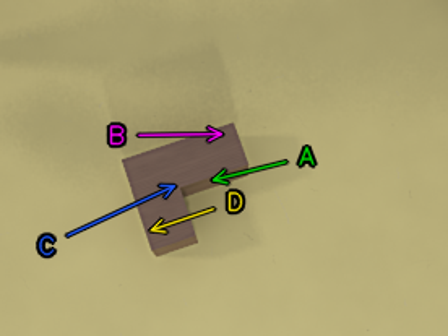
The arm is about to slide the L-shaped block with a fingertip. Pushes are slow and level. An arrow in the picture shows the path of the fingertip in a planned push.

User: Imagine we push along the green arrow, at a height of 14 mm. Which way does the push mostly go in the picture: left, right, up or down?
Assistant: left

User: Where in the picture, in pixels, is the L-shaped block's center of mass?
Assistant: [181, 184]

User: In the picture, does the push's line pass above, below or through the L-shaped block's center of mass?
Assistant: Through it

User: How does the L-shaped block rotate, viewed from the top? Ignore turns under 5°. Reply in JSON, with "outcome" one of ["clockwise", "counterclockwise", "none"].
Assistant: {"outcome": "none"}
